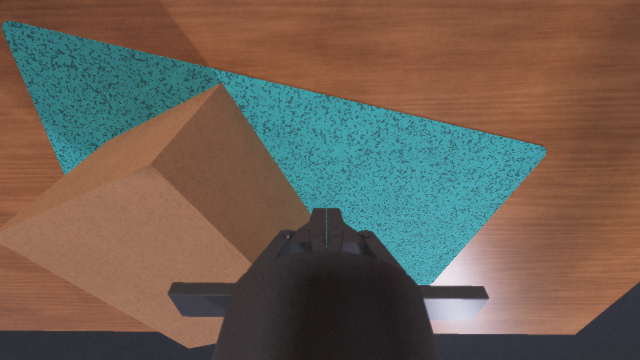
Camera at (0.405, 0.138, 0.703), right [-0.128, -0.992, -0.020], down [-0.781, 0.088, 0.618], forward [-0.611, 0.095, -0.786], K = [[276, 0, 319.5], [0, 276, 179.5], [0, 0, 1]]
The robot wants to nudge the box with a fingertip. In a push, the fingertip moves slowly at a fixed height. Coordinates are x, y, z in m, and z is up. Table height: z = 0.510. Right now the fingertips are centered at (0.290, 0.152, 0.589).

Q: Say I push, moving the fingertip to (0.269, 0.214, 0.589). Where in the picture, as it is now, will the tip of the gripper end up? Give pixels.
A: (234, 245)

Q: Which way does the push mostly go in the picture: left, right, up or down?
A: left

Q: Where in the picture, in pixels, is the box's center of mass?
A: (203, 228)

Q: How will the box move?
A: It slides along with almost no turn.
